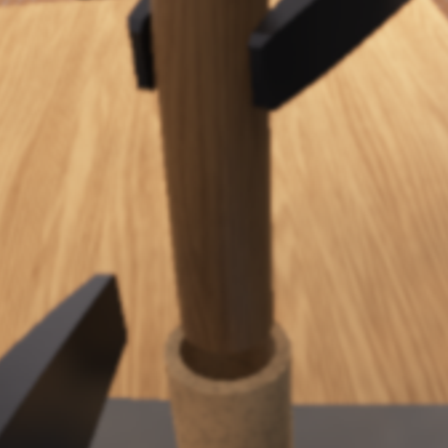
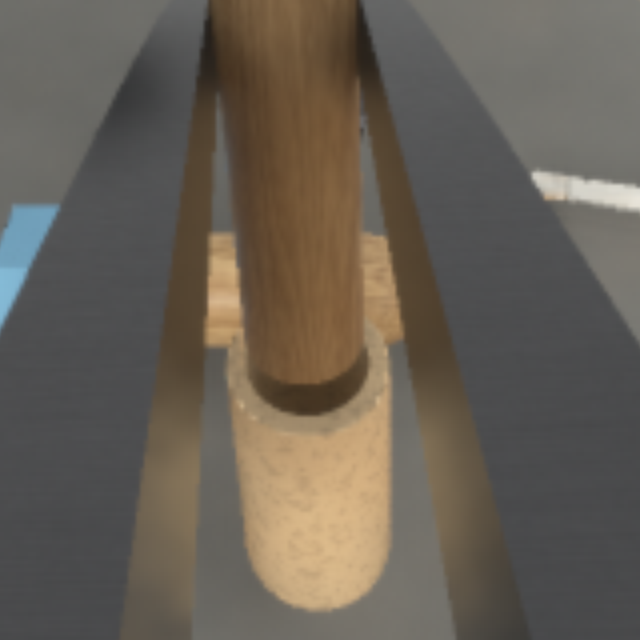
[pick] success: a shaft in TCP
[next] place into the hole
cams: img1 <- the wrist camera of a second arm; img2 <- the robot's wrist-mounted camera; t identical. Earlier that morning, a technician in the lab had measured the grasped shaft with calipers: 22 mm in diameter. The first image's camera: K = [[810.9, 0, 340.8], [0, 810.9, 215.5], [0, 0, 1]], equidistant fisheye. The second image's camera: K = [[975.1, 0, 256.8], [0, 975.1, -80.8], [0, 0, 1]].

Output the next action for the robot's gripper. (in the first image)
It's lined up and straight, so guide it straight in.
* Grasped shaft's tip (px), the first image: (227, 327)
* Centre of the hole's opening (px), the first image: (227, 347)
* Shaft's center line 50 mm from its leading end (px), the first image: (216, 135)
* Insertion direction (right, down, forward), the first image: [-0.03, 0.84, 0.55]
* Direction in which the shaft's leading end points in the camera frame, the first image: [-0.03, 0.84, 0.55]
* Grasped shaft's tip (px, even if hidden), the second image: (304, 339)
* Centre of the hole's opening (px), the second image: (307, 359)
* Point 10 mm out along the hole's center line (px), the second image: (305, 322)
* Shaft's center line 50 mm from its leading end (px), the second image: (291, 125)
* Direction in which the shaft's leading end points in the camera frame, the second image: [0.07, 0.89, 0.46]
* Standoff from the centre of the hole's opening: 6.2 mm
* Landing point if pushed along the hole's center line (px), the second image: (305, 361)
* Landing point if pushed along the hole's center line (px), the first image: (229, 346)
